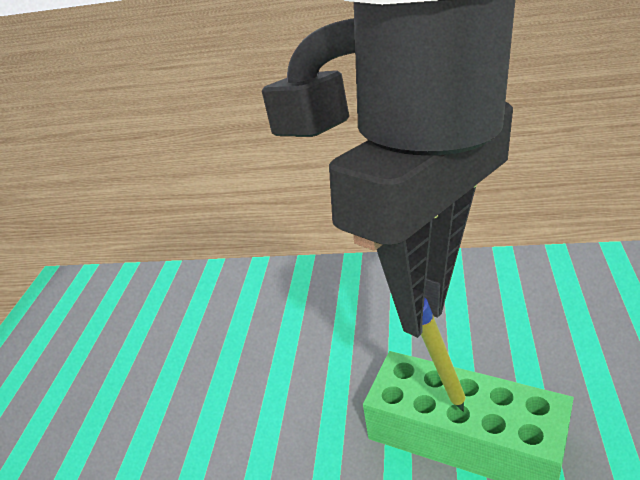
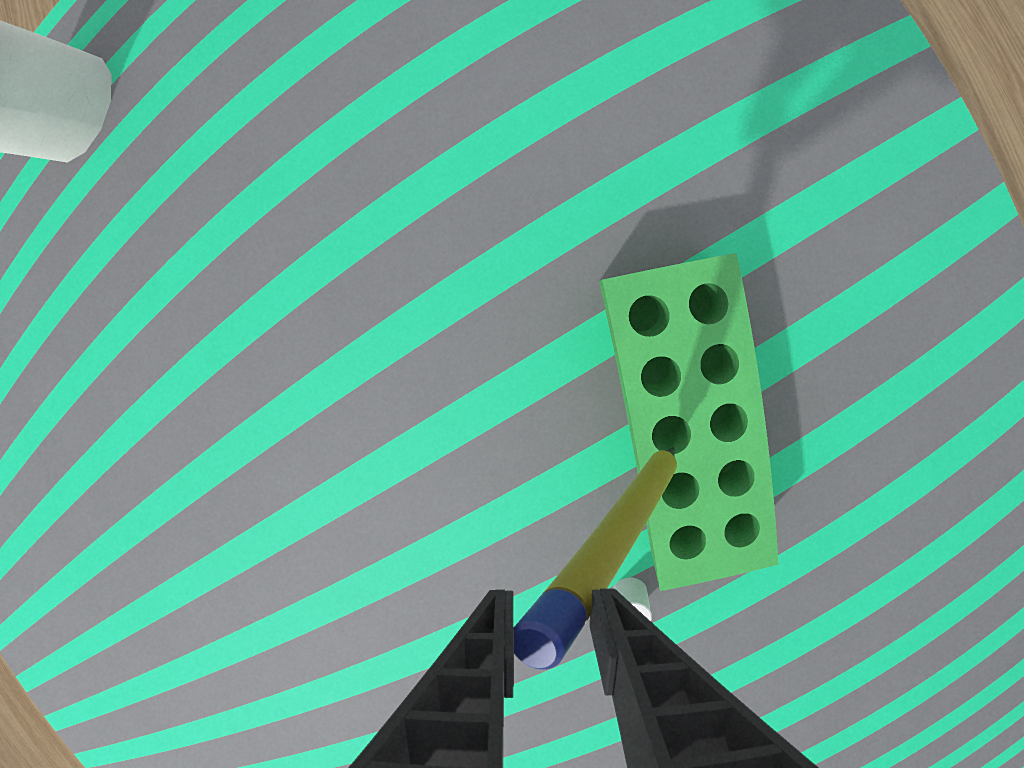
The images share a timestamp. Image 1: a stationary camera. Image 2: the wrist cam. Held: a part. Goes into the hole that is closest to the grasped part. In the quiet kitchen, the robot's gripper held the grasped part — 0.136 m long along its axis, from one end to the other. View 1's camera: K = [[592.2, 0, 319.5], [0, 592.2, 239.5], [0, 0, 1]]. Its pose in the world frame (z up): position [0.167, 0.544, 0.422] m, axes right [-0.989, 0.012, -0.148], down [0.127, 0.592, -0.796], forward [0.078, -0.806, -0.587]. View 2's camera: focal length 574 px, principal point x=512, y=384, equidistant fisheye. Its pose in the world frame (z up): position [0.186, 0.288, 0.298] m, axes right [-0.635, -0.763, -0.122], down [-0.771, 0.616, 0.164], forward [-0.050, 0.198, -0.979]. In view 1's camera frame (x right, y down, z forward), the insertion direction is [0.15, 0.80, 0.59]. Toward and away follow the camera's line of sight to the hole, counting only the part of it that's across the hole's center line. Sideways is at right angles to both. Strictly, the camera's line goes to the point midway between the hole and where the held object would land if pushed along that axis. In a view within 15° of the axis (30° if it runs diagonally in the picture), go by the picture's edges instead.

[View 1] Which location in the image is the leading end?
x=463, y=411

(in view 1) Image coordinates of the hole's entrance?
x=458, y=413

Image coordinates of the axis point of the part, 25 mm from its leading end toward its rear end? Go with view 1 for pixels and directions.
x=456, y=395

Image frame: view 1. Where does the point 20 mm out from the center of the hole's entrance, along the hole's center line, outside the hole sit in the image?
x=457, y=394

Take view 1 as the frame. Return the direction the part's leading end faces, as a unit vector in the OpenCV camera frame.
[0.34, 0.60, 0.73]

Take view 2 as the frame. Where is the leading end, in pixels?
x=673, y=448

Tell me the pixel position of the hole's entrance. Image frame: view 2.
x=671, y=435

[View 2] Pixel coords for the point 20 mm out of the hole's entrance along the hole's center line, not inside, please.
x=679, y=449

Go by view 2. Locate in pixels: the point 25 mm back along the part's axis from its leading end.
x=661, y=466

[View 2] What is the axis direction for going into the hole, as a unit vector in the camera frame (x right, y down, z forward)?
[0.12, -0.16, 0.98]

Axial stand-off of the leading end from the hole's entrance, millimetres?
5.5 mm

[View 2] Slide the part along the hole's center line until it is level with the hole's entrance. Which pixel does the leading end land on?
x=670, y=444

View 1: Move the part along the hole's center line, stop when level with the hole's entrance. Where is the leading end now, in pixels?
x=463, y=416

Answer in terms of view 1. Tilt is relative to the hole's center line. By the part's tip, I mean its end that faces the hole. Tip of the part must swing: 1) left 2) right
1

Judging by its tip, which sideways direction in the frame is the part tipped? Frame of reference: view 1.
Right

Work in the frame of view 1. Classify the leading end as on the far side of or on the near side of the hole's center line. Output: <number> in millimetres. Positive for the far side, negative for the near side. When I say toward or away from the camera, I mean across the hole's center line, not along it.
-1.8

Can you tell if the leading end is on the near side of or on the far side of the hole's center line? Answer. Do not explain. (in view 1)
Near side

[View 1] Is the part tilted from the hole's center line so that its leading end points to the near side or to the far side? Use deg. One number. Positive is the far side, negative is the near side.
15.3

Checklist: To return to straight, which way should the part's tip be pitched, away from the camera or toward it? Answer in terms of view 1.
The tip should be pitched 15.3° toward the camera.

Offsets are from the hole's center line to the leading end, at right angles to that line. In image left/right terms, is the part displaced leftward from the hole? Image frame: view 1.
No

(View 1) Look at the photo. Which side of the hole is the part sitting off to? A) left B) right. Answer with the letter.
B

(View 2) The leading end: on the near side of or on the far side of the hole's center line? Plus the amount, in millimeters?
3.2 mm to the far side

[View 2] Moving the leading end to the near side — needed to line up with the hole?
Yes

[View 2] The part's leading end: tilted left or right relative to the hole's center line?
Right

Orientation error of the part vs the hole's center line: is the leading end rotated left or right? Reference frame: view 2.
Right
